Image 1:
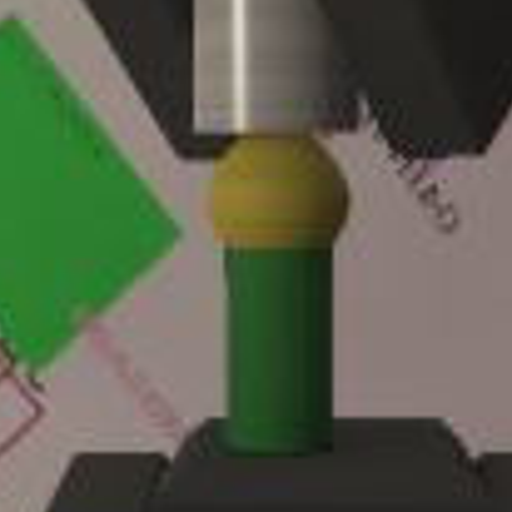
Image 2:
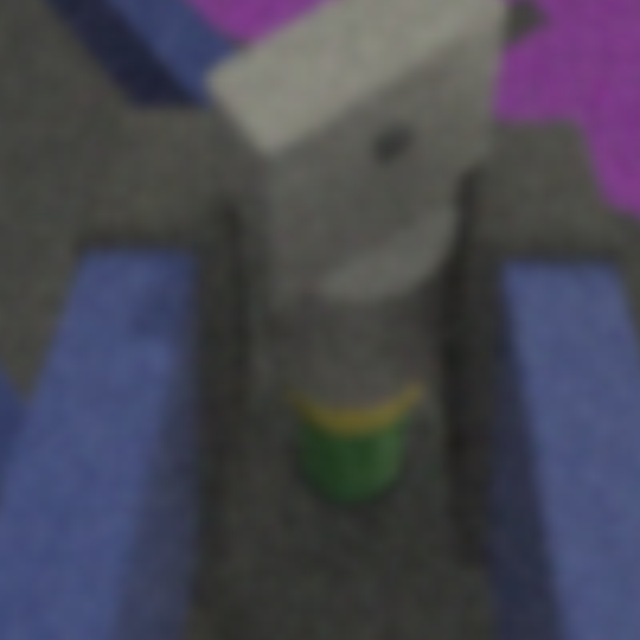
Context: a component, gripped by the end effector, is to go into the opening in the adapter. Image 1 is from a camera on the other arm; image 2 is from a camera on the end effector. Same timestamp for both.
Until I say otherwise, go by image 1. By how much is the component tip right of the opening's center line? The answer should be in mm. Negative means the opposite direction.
-0.1
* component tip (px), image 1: (279, 445)
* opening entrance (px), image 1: (280, 447)
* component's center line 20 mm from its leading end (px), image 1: (278, 164)
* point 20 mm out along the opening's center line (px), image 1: (279, 167)
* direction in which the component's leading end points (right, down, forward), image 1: [0.00, 0.97, 0.25]
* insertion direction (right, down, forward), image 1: [0.00, 0.97, 0.24]
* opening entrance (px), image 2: (350, 456)
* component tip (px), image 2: (349, 452)
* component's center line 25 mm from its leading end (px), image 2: (352, 308)
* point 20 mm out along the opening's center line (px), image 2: (353, 346)
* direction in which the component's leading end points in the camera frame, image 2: [0.01, 0.45, 0.89]
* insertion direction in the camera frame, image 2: [0.00, 0.45, 0.89]
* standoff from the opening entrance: 0.2 mm
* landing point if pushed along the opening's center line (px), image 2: (349, 453)
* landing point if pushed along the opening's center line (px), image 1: (279, 447)
